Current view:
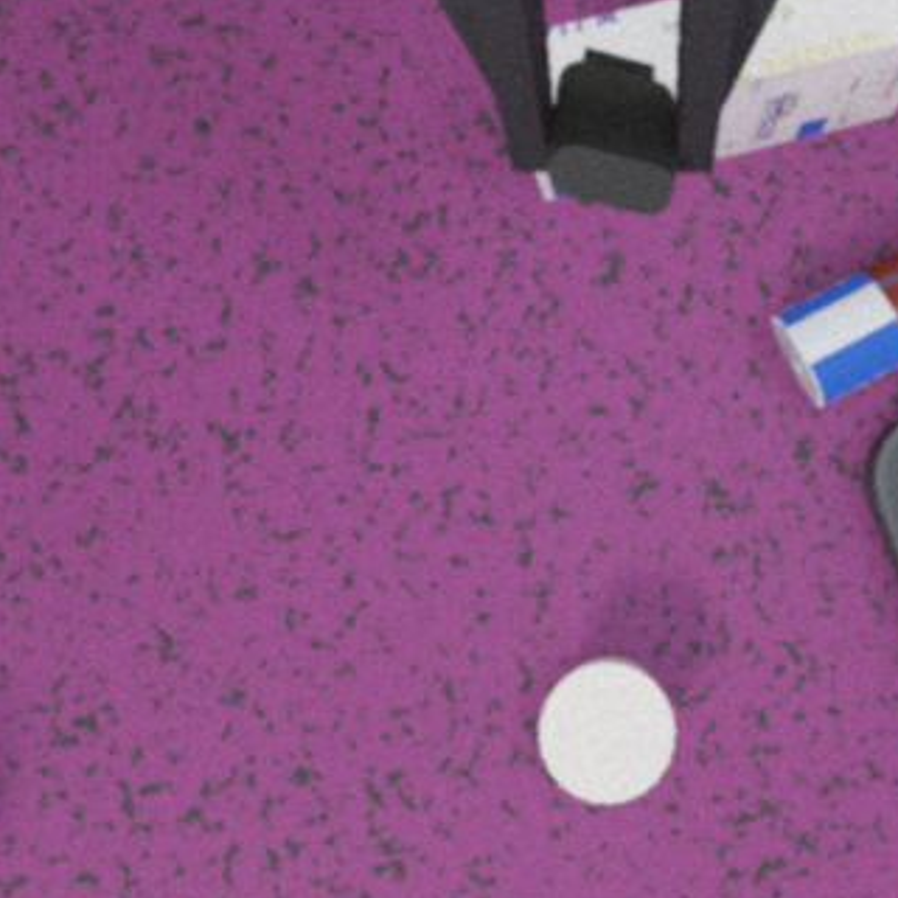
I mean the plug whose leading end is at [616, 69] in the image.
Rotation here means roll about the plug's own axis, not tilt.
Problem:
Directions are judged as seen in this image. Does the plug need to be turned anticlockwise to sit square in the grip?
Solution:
yes
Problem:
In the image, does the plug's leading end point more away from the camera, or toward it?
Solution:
away
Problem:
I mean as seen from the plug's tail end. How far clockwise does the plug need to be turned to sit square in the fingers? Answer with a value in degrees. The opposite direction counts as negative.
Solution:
-16
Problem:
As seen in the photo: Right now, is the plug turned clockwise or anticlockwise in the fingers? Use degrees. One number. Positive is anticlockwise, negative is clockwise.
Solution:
-16
